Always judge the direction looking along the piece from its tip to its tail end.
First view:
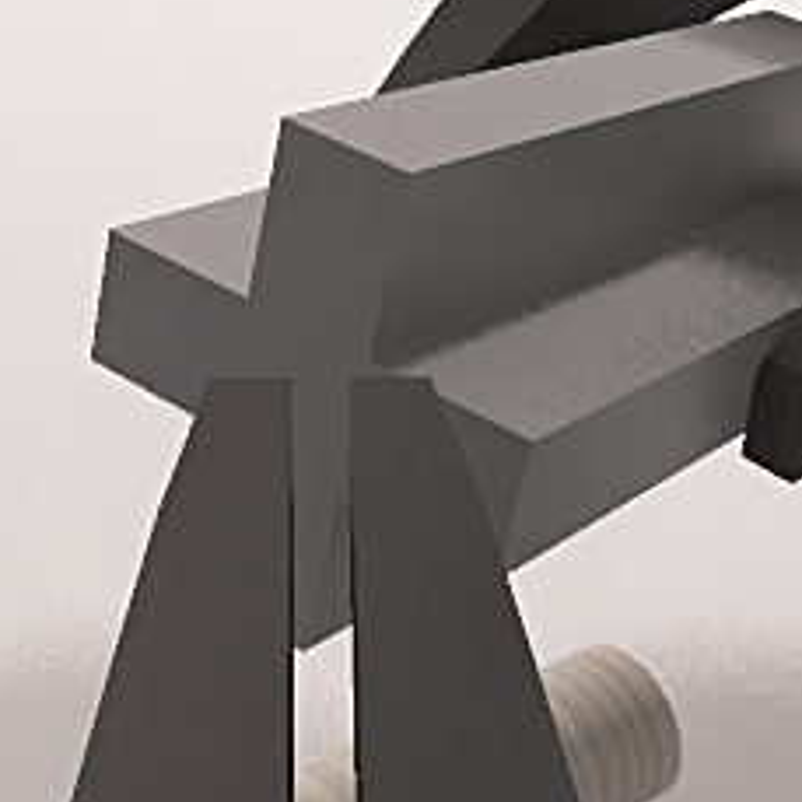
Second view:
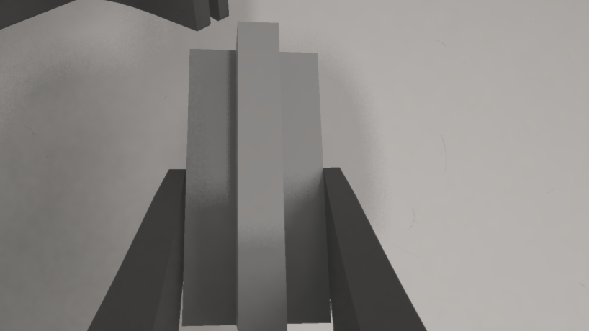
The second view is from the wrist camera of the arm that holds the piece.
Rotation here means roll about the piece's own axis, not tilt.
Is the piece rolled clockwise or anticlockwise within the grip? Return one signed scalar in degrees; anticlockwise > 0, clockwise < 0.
4
